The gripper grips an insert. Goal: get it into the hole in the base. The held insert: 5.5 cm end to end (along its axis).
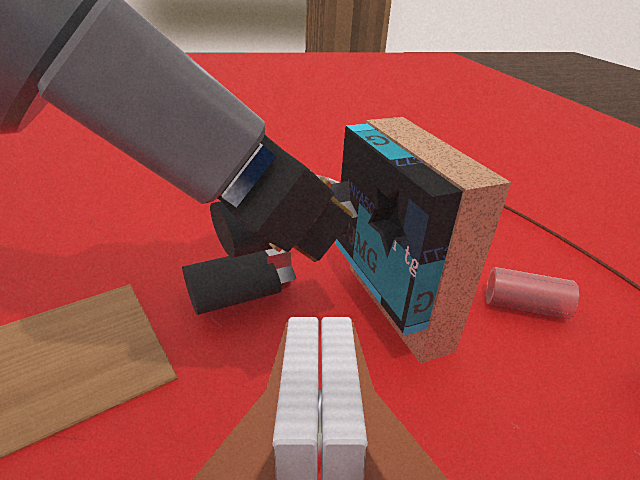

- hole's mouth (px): [386, 219]

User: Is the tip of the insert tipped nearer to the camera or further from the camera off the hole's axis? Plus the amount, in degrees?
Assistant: 3° further

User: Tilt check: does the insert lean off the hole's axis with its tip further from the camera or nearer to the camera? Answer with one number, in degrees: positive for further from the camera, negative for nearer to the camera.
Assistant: 3
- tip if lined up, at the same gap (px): [355, 224]

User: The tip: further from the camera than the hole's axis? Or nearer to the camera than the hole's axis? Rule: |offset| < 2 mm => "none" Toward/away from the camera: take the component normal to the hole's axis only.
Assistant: further

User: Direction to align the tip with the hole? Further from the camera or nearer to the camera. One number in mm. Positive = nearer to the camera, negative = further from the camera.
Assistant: 9.2
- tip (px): [343, 204]
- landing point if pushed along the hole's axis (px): [373, 199]
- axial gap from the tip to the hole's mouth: 14.8 mm
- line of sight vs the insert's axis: 63°
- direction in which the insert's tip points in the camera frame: [0.90, -0.21, 0.39]
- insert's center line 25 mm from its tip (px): [291, 215]

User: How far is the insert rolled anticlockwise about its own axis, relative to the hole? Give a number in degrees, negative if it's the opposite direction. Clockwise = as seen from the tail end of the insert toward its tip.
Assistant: 5

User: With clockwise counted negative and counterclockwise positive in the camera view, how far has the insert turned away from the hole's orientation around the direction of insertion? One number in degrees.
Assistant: +5°

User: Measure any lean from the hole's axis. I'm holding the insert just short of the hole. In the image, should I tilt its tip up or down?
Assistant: Down

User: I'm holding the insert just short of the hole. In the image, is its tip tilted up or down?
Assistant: Up
